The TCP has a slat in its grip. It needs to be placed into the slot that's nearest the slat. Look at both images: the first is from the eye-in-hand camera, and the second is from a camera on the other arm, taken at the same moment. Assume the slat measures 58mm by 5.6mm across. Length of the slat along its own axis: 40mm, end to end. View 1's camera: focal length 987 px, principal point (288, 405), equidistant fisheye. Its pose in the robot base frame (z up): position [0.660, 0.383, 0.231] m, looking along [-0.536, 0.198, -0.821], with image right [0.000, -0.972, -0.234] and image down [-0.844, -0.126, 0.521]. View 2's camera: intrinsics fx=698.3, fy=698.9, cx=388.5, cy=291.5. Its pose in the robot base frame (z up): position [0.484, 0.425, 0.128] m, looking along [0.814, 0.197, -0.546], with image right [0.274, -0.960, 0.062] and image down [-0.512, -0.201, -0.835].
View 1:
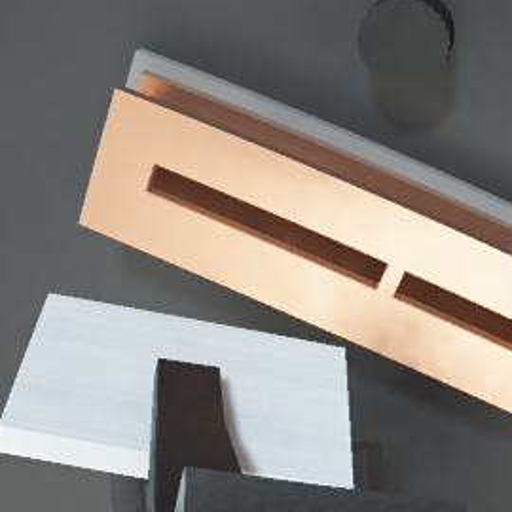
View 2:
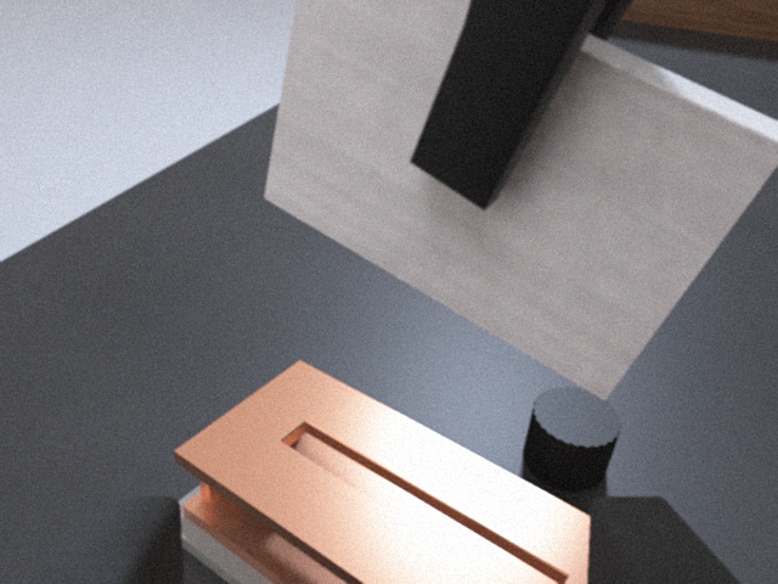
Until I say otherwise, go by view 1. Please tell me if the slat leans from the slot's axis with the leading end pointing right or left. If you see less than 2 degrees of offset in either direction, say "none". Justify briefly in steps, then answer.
Leading end at (195, 331)
10 mm back along its center line: (190, 361)
If it were straight, that would be at (178, 356)
The difference has a component of 11.5 px right
At about 5.16 px/mm, that's 11.5 / 5.16 = 2.2 mm
Its tail end leans asin(2.2 / 10) = 13° that way, so its leading end points left
Answer: Left
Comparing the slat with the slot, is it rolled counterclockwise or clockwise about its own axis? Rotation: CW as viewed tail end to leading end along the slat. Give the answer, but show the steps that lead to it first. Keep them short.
Across its leading end, its midline runs from (48, 304) to (341, 359)
Matched to the slot, that would run from (50, 291) to (336, 371)
So it's rolled about 6° counterclockwise
Answer: Counterclockwise
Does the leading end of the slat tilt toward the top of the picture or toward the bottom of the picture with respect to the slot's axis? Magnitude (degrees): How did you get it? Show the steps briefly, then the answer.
Leading end at (195, 331)
10 mm back along its center line: (190, 361)
If it were straight, that would be at (178, 356)
The difference has a component of 4.6 px toward the bottom of the picture
At about 4.72 px/mm, that's 4.6 / 4.72 = 1.0 mm
Its tail end leans asin(1.0 / 10) = 6° that way, so its leading end points toward the top of the picture
Answer: Up, 6 degrees
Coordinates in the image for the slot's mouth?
(265, 226)
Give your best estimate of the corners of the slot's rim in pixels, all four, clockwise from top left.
(154, 164), (388, 264), (376, 290), (146, 191)
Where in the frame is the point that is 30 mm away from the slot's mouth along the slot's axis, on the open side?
(228, 278)
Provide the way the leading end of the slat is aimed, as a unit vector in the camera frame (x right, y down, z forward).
[0.01, -0.62, 0.79]
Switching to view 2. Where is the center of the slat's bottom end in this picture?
(431, 284)
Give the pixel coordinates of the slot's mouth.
(412, 502)
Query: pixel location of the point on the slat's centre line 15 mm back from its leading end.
(463, 202)
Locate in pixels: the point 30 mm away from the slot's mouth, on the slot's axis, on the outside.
(427, 380)
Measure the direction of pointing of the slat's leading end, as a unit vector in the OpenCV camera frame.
[-0.25, 0.71, 0.65]
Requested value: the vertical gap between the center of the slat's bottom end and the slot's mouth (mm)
50.0 mm
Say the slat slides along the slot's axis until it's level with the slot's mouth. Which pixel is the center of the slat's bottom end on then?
(405, 510)
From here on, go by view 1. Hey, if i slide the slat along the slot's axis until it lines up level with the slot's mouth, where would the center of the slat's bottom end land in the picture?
(261, 234)
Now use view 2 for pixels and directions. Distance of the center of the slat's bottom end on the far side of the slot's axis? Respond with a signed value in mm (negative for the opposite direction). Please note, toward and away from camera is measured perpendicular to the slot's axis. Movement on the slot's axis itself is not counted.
-2.0
